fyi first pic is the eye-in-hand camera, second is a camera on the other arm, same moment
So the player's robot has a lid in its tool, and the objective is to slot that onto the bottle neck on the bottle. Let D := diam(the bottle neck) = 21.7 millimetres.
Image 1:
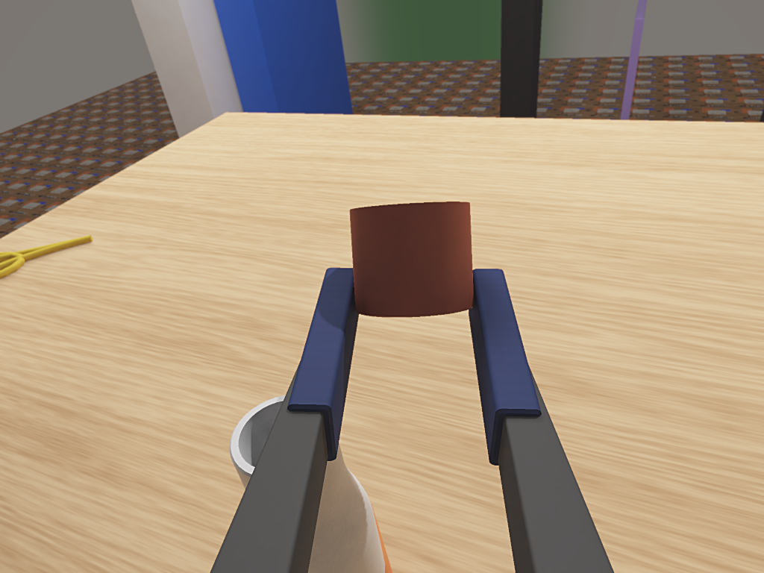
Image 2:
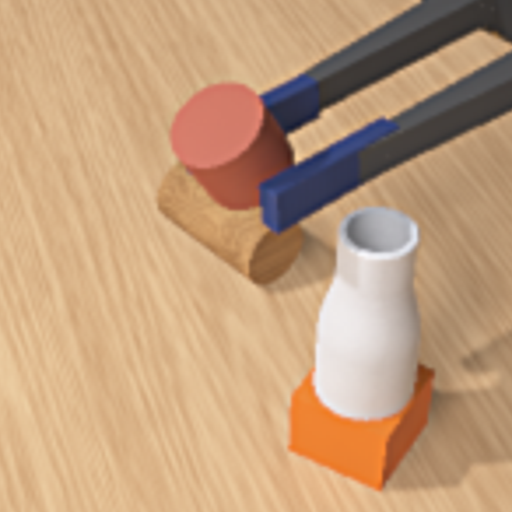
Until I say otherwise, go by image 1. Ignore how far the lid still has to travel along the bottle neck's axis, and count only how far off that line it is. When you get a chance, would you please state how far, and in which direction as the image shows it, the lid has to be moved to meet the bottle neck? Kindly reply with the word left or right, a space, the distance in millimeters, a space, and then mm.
left 32.8 mm
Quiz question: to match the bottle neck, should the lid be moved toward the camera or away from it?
Toward it
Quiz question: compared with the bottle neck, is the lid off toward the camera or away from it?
Away from it
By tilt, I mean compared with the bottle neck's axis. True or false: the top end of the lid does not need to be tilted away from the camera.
True
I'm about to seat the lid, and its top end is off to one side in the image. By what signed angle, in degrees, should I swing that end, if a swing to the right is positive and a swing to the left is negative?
-8°
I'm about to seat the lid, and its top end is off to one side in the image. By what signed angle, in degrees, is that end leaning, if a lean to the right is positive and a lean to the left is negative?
8°
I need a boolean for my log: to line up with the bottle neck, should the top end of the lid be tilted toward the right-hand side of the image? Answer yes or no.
no
